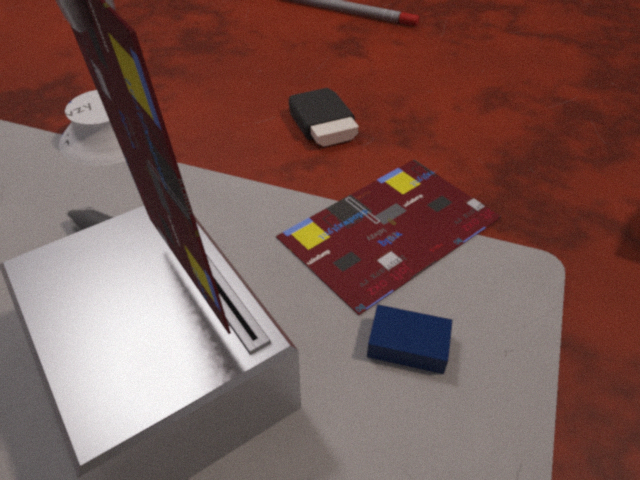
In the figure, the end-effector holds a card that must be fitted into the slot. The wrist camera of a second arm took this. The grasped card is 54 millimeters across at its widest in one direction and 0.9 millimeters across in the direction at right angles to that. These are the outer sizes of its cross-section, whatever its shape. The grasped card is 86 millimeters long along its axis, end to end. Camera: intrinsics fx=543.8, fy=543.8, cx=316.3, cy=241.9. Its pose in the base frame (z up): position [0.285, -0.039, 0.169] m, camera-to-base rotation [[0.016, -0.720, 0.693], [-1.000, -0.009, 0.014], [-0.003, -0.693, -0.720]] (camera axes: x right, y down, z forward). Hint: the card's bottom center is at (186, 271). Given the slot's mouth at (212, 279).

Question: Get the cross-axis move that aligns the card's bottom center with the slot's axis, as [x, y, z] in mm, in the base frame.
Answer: [4.3, -5.7, 0.0]
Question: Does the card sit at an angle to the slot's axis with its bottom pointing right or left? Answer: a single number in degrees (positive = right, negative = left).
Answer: 3.5
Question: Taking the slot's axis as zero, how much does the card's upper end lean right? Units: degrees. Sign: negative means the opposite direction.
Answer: -3.5
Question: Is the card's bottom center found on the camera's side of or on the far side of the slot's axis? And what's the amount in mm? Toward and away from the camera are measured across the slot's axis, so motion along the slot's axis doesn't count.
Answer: camera's side, 2.2 mm
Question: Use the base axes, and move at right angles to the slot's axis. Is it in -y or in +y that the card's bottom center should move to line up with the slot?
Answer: -y
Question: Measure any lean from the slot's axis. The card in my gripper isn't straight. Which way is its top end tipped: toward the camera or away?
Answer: Toward the camera.
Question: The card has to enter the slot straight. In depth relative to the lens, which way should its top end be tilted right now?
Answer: Away from the lens
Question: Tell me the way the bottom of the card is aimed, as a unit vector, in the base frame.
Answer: [0.05, -0.05, -1.00]
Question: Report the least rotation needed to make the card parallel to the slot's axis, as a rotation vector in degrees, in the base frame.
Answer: [3, 3, 0]
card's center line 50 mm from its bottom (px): (136, 135)
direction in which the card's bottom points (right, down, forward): [0.05, 0.66, 0.75]
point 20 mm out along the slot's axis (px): (202, 234)
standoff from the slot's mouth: 8.5 mm
